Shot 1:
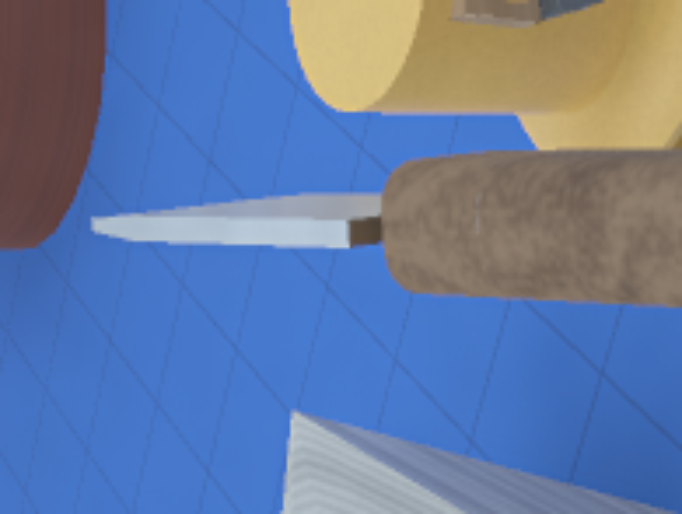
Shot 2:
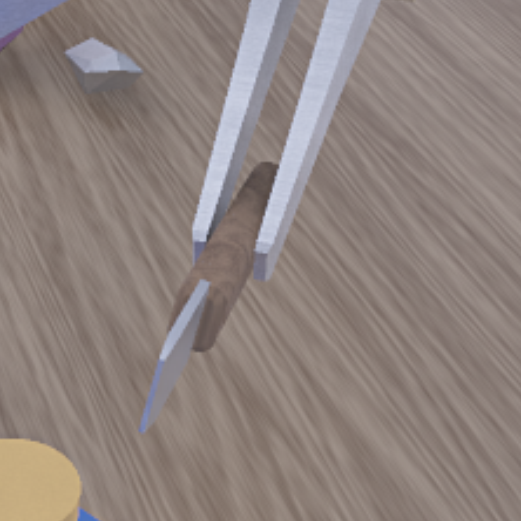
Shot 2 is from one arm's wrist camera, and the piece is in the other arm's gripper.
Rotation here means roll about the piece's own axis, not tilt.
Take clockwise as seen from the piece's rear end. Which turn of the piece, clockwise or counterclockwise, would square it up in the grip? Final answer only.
clockwise

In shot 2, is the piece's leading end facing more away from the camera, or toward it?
toward

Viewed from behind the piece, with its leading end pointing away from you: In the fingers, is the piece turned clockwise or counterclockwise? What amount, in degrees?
counterclockwise, 7°

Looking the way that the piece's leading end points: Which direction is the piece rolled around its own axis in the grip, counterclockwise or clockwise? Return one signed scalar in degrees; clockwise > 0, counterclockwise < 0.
-7
